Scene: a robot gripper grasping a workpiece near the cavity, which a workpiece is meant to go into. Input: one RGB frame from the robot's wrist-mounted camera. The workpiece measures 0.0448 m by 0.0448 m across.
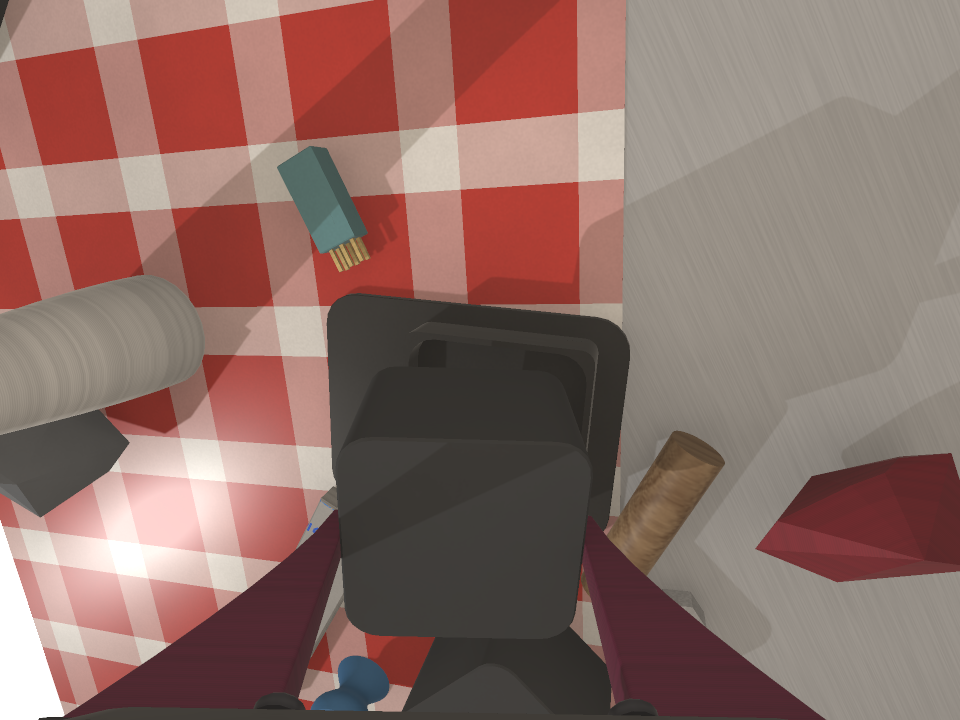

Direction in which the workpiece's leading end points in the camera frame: [-0.01, -0.37, 0.93]
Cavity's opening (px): (490, 431)
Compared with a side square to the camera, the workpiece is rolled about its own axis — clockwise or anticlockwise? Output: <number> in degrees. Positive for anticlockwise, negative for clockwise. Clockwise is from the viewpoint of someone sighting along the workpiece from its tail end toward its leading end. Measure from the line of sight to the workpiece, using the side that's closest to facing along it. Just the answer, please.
0
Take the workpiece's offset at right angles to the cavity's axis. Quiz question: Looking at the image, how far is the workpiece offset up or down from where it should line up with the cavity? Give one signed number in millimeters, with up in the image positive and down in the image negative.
-1 mm
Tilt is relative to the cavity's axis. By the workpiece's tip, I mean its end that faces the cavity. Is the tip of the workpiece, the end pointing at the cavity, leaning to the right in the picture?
No
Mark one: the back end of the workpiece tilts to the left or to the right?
right
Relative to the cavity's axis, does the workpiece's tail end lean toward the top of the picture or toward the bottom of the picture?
Down
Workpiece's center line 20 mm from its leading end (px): (463, 506)
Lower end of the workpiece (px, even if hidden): (465, 455)
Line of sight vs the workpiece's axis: 31 degrees
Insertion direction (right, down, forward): [0.26, -0.28, 0.92]
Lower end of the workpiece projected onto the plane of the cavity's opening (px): (479, 432)
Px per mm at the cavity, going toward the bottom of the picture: 3.6
